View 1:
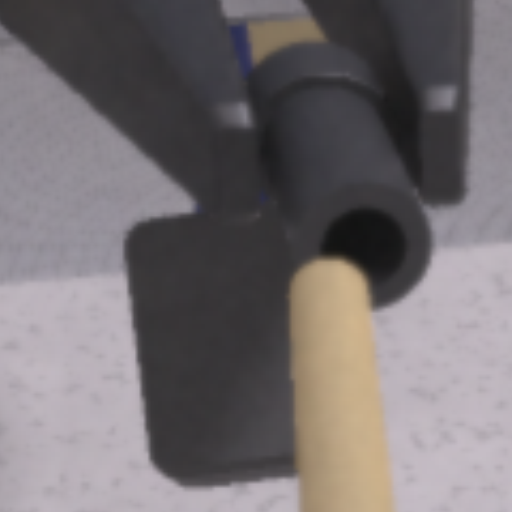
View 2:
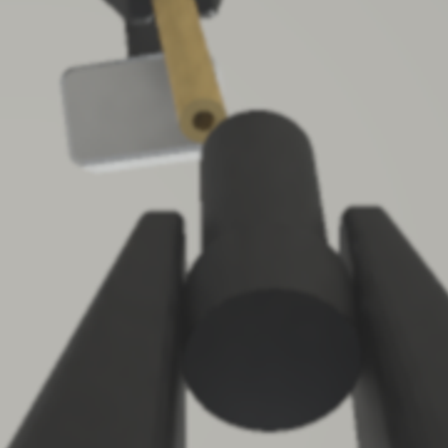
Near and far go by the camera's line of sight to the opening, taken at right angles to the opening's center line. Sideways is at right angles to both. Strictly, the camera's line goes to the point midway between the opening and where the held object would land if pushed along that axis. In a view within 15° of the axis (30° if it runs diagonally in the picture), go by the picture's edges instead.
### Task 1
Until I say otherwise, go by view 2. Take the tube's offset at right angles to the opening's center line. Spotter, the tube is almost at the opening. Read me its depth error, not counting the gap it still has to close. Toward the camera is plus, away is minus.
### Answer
-5.7 mm

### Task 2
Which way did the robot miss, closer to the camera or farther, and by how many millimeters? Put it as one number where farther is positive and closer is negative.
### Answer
+5.7 mm

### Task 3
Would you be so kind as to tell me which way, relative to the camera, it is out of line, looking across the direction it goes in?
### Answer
Away from the camera

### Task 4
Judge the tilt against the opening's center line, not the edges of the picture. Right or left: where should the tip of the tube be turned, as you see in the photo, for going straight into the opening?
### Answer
left

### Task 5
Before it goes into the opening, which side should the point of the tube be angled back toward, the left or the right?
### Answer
It should be angled back toward the left.

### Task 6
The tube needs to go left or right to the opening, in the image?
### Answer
Right

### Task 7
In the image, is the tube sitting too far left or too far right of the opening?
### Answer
Left

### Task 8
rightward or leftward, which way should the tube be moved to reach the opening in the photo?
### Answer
rightward
